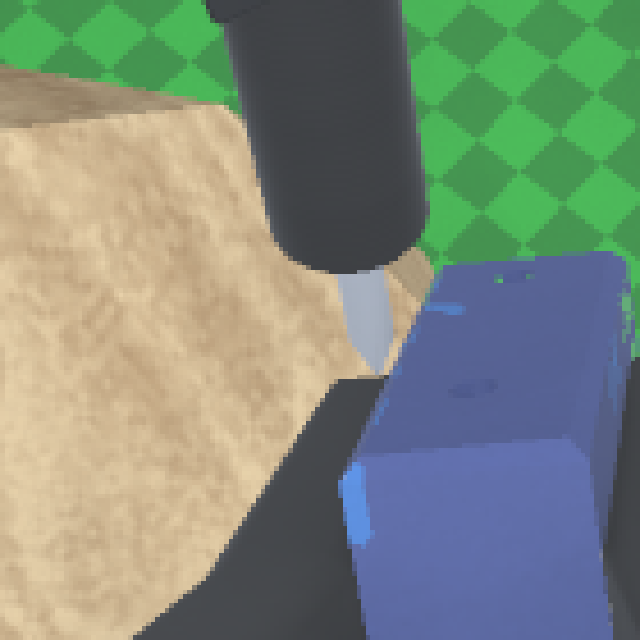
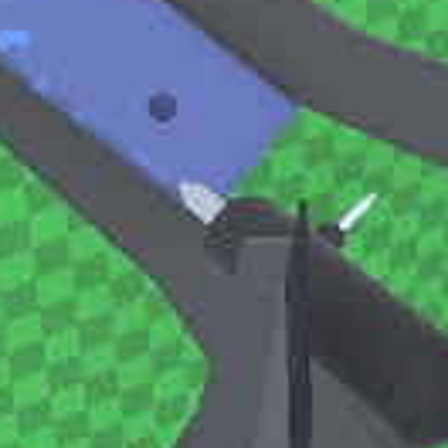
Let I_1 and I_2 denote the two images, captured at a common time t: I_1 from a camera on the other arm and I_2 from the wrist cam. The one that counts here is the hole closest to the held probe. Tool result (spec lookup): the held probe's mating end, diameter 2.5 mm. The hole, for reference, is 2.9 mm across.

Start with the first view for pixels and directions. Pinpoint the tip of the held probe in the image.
(378,372)
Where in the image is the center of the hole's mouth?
(473,388)
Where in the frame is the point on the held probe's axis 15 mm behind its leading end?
(348,209)
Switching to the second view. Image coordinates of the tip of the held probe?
(180,183)
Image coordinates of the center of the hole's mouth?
(162,107)
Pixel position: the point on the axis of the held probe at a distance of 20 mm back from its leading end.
(272,259)
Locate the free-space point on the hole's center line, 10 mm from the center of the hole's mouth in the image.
(147,113)
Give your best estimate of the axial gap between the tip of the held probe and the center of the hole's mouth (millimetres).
3.9
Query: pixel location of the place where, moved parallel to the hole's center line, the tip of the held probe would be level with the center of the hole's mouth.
(186,179)
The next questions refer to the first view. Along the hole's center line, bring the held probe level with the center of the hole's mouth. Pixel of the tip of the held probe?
(389,434)
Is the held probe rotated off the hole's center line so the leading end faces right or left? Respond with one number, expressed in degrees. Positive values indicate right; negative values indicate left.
0
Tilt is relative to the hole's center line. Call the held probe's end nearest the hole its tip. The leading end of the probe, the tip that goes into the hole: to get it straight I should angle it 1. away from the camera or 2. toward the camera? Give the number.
2
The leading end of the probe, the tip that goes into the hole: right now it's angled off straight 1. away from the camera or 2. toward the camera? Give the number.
1
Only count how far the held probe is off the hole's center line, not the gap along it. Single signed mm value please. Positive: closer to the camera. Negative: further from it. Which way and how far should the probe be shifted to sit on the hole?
-5.2
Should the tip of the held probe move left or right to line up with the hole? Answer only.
Right
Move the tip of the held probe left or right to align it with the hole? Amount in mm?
5.3 mm right
